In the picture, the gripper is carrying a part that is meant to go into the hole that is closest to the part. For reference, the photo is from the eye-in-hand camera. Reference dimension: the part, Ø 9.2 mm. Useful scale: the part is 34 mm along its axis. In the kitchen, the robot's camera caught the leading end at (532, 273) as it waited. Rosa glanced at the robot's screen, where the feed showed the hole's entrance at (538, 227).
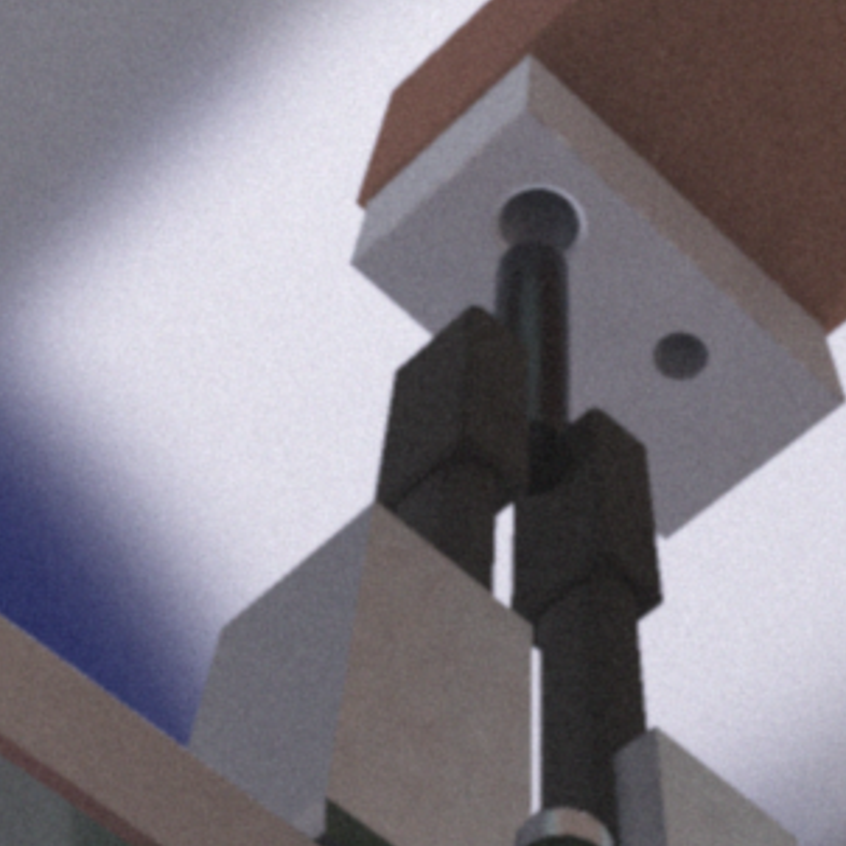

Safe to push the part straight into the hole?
Yes. It's lined up and straight, so slide it straight in.
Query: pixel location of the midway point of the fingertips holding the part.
(521, 410)
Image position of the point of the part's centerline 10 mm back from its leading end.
(530, 319)
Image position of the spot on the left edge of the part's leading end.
(496, 270)
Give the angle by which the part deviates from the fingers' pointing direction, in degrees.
2.1
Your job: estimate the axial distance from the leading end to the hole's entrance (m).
0.0100
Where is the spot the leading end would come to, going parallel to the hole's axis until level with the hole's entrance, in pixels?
(535, 231)
